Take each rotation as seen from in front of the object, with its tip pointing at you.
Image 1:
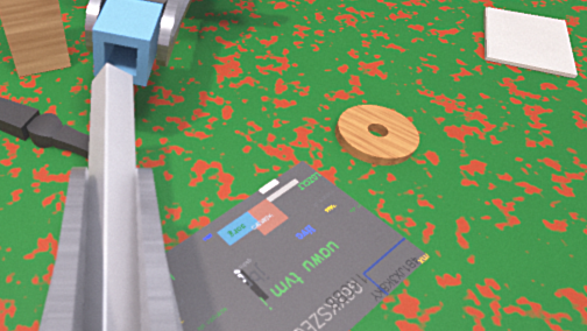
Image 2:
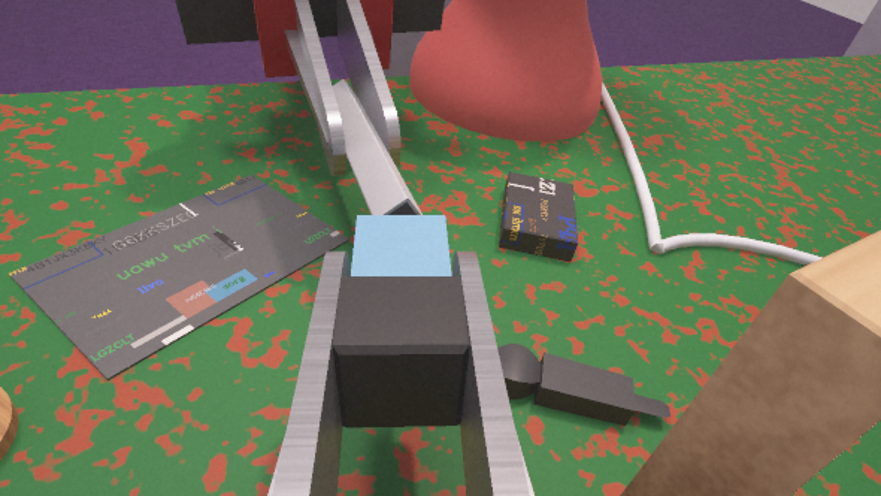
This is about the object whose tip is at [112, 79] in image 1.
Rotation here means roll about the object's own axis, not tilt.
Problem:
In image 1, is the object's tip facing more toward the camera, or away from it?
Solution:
away

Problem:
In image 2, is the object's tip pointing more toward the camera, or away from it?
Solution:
toward

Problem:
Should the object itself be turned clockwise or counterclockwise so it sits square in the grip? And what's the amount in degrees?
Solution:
31.8 degrees clockwise
